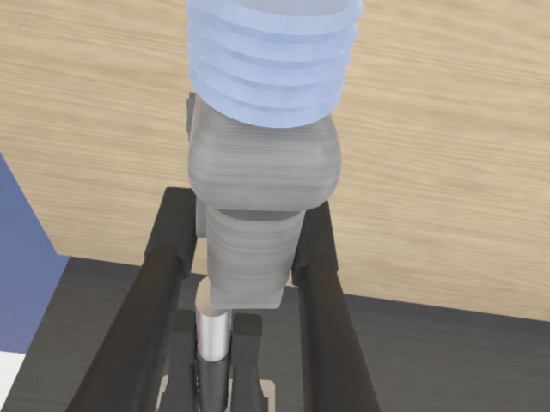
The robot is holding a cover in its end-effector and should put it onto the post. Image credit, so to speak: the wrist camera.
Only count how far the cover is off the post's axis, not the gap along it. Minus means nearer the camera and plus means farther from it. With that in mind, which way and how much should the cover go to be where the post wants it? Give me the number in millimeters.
+1 mm
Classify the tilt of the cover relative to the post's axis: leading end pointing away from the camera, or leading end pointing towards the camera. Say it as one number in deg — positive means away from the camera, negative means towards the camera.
1
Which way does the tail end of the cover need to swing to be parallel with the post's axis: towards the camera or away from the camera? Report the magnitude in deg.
away, 1 degree
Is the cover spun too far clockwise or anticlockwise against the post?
anticlockwise
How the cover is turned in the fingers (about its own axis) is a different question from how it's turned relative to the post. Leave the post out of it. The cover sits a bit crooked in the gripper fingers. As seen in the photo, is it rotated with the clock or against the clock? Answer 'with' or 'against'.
against
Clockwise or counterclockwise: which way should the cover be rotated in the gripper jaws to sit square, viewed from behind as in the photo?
Clockwise
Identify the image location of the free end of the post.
x=214, y=294
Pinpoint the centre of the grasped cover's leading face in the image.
x=244, y=273
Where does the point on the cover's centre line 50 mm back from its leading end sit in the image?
x=259, y=134
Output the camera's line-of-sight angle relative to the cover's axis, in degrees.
35 degrees
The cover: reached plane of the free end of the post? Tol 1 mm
no
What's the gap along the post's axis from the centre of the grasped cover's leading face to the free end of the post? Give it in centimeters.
1.3 cm
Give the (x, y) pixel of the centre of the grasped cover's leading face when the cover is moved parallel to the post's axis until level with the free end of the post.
x=242, y=297
